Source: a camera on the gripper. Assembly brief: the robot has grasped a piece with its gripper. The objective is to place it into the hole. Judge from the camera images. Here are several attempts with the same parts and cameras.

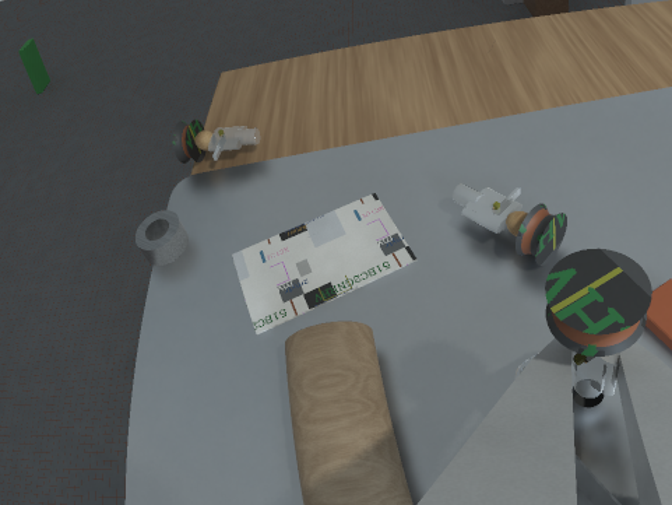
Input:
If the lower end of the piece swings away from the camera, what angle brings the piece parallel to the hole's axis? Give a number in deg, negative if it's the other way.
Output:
0.0
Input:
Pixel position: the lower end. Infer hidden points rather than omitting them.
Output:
(588, 385)

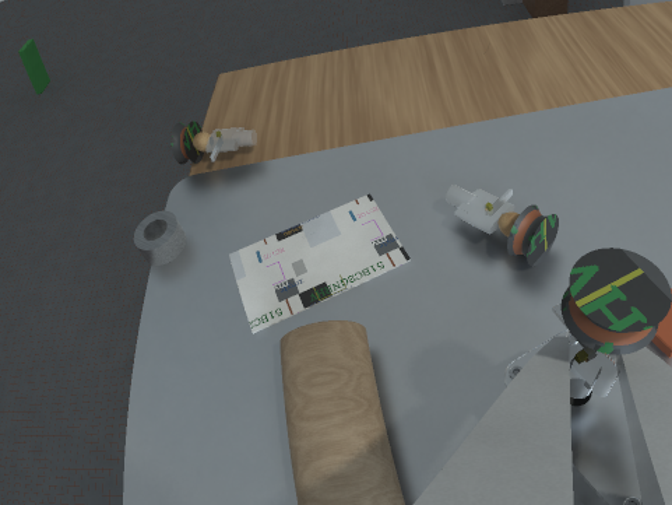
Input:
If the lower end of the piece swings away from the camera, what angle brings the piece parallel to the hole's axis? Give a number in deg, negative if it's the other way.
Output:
+1.8
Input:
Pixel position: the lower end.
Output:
(576, 386)

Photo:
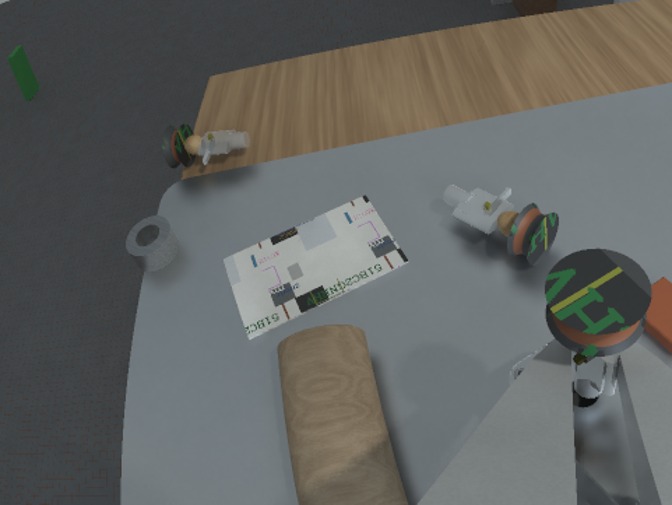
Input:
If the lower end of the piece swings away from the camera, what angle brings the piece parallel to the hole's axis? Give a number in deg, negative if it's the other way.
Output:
0.0
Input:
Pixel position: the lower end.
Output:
(588, 385)

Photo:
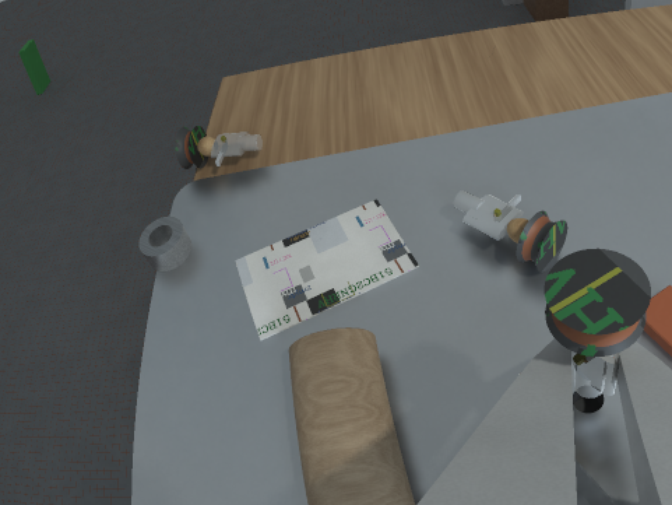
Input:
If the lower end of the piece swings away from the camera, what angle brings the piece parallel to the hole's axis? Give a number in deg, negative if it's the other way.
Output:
0.0
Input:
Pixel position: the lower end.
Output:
(589, 385)

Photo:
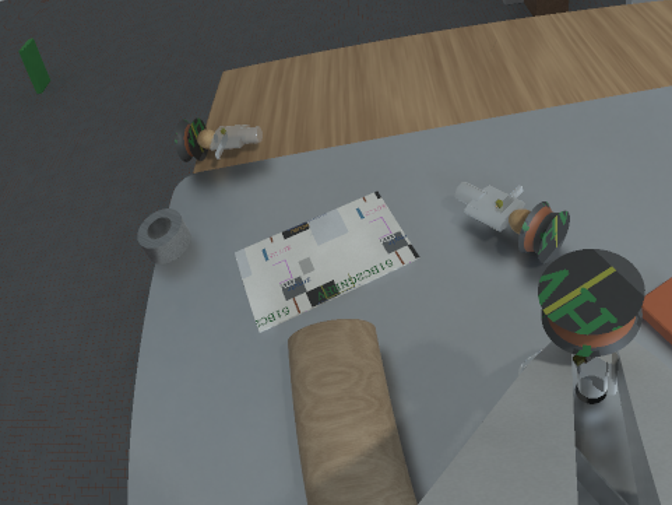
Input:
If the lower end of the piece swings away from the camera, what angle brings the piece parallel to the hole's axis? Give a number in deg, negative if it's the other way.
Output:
-0.4
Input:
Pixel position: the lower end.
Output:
(592, 385)

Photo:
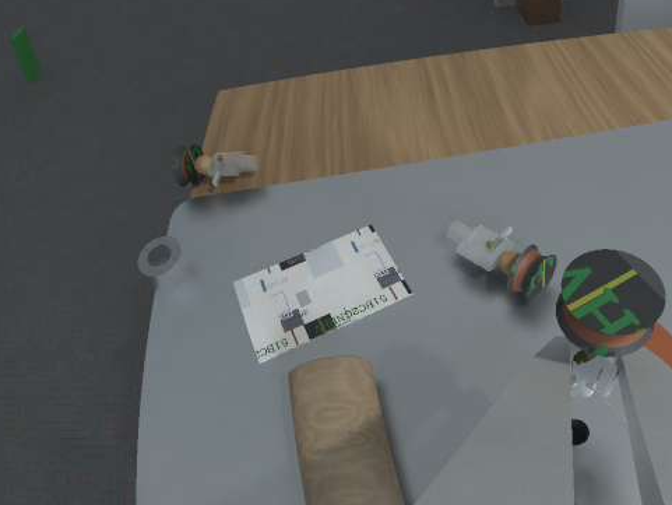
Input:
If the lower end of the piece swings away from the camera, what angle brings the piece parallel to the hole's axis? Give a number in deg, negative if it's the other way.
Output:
+0.8
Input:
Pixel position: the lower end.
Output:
(580, 385)

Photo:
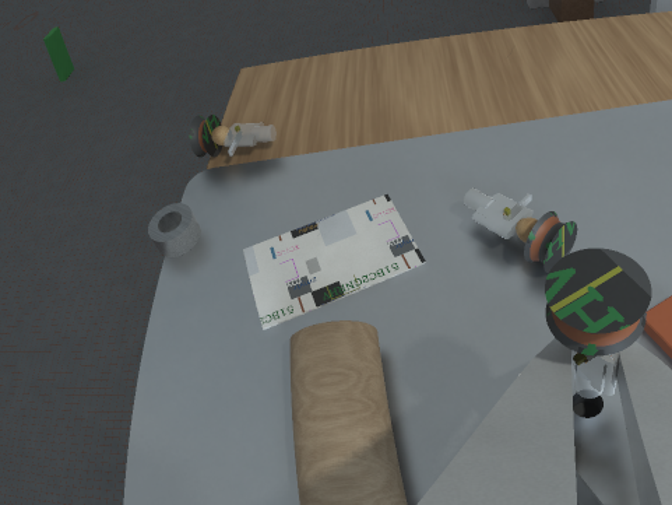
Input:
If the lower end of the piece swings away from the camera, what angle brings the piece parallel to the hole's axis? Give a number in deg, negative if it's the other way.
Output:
0.0
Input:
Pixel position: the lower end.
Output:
(589, 386)

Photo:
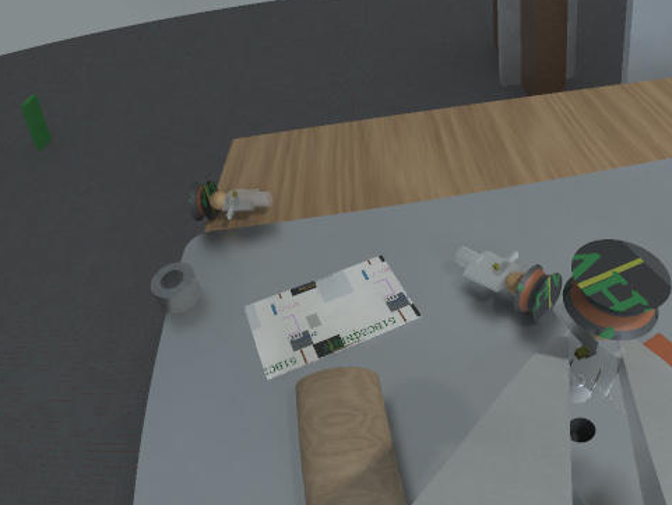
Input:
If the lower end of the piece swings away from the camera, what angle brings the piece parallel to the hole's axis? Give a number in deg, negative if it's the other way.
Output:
+0.3
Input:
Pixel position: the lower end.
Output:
(575, 391)
